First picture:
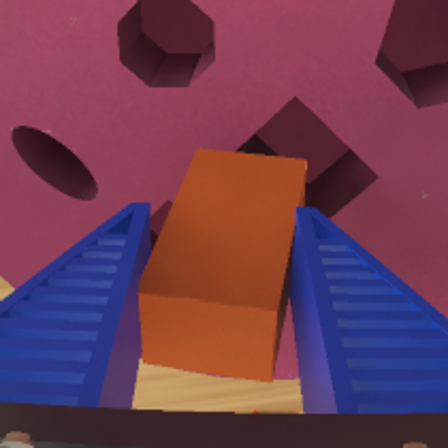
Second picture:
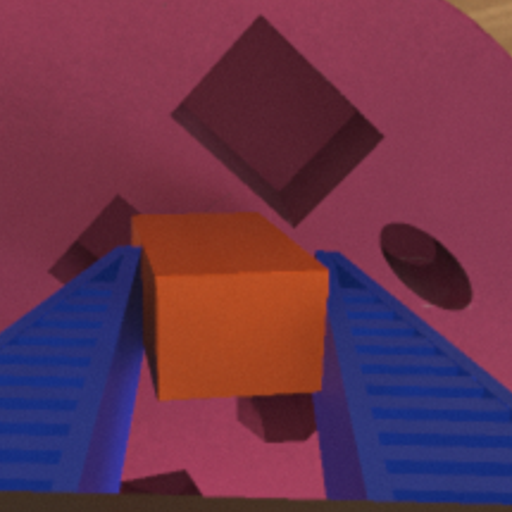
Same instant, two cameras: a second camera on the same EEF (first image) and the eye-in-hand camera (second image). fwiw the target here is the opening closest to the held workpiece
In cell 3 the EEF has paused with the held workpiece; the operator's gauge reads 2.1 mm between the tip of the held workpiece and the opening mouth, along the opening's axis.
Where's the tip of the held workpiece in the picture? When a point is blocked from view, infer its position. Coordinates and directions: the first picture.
[251, 187]

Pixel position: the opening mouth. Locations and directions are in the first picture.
[304, 167]

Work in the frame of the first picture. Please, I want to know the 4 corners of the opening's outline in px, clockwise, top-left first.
[227, 158], [295, 95], [379, 177], [311, 233]

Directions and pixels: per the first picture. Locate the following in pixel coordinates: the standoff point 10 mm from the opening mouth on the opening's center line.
[305, 192]

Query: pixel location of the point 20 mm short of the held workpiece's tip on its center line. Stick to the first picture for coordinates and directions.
[231, 255]

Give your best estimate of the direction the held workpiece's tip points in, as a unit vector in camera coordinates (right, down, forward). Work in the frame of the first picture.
[0.20, -0.62, 0.76]

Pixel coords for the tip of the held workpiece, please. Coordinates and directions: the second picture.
[195, 259]

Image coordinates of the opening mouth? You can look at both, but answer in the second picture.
[135, 277]

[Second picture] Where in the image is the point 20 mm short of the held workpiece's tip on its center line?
[216, 292]

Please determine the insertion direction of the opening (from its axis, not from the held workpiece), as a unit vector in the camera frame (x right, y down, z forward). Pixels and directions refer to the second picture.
[-0.05, -0.39, 0.92]

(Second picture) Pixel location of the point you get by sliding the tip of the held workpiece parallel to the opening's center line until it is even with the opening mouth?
[195, 255]

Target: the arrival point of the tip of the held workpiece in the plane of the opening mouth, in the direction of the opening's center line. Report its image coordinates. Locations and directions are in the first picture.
[251, 182]

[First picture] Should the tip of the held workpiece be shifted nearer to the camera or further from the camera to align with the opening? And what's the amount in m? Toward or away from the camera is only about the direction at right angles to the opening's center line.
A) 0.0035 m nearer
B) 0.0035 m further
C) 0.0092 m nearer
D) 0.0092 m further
A

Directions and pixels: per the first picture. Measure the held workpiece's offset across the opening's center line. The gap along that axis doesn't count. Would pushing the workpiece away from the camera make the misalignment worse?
Yes

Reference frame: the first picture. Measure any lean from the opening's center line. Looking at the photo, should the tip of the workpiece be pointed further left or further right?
It should be pointed further left.

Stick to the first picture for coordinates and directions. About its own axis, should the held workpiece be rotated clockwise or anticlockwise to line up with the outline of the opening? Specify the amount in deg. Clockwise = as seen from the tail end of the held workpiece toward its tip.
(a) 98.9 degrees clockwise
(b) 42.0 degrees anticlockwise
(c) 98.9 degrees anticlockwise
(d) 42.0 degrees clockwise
d

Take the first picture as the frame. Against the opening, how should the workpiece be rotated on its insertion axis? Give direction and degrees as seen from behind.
Clockwise 42.0°

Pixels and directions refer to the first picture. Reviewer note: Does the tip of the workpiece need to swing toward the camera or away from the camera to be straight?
The tip needs to swing 6.9° away from the camera.

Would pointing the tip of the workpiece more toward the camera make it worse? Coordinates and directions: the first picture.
Yes

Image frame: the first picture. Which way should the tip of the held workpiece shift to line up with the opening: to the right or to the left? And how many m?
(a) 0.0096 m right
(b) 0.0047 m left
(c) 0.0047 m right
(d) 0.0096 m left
a

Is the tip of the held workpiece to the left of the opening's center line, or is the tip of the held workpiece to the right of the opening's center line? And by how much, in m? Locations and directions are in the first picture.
0.0096 m left

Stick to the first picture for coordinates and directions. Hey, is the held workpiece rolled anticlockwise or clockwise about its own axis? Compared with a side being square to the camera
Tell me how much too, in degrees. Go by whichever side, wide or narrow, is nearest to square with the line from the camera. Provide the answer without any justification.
12.3 degrees anticlockwise
